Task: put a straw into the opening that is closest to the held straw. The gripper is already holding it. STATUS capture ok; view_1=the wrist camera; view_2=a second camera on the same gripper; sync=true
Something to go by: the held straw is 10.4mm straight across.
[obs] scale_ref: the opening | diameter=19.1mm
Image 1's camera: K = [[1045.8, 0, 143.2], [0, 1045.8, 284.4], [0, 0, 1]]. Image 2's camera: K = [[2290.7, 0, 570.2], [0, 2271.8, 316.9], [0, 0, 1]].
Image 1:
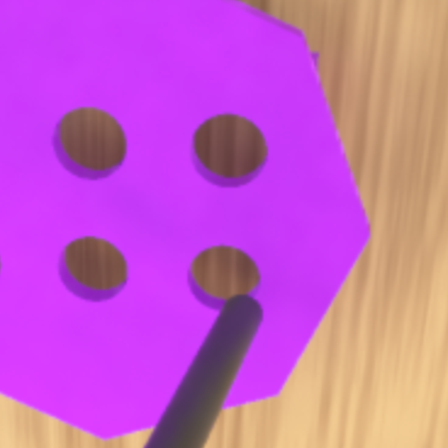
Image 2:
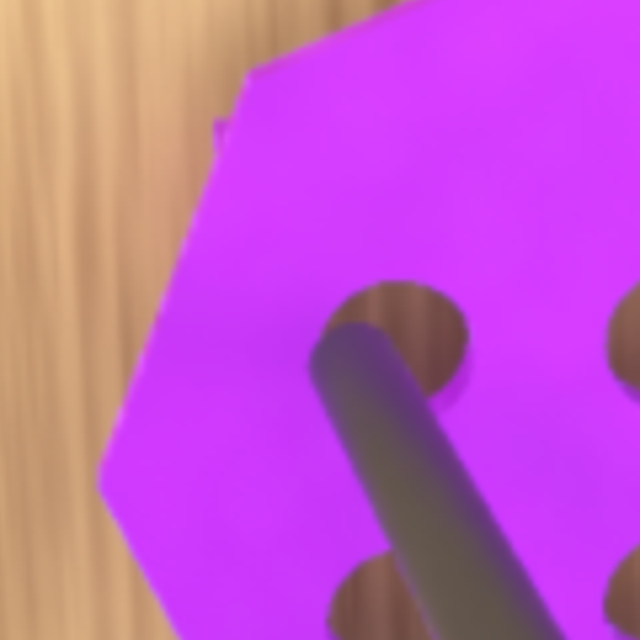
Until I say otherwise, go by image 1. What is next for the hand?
Swing the straw's rear end 7° right and 3° away from the camera, pivoting on its leading end. Move the straw 6.5 mm left. Then guide it straight in.
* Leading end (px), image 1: [242, 313]
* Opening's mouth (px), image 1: [223, 278]
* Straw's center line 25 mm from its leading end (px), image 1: [221, 355]
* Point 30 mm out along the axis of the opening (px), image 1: [211, 334]
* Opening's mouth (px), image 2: [396, 355]
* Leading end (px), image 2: [353, 364]
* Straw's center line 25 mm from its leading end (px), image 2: [400, 453]
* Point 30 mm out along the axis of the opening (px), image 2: [423, 441]
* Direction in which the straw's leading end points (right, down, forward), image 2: [-0.28, -0.35, 0.89]
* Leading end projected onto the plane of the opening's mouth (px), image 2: [345, 332]
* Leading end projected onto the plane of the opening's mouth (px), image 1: [246, 291]
